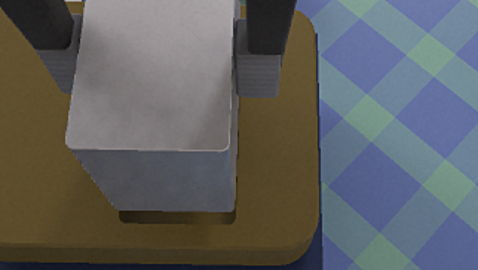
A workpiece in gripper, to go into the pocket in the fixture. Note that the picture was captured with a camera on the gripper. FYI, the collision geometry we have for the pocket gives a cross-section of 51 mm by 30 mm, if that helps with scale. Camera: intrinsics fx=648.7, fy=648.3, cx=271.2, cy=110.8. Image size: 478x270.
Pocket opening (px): [183, 131]
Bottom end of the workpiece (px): [180, 113]
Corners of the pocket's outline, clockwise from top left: [136, 47], [241, 50], [235, 225], [117, 223]
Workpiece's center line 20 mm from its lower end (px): [171, 78]
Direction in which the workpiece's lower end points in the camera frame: [-0.03, 0.39, 0.92]
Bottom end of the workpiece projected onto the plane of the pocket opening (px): [186, 134]
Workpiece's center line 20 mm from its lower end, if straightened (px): [171, 77]

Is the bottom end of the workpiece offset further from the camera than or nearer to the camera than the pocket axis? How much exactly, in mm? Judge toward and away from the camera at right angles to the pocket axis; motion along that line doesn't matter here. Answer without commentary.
1 mm nearer

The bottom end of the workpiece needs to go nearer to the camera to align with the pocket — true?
No
